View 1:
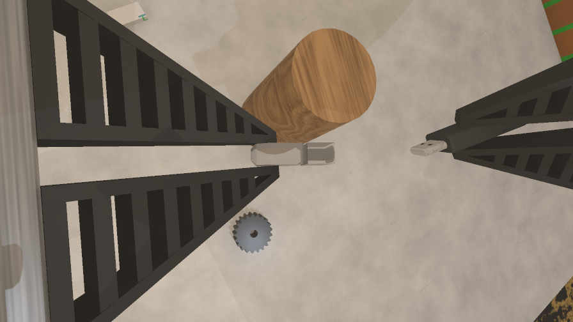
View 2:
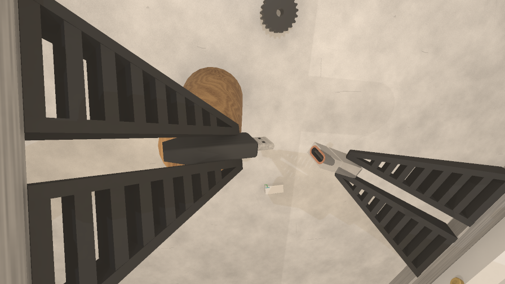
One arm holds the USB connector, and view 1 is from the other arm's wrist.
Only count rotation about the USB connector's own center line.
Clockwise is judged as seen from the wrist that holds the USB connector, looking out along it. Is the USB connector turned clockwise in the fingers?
yes
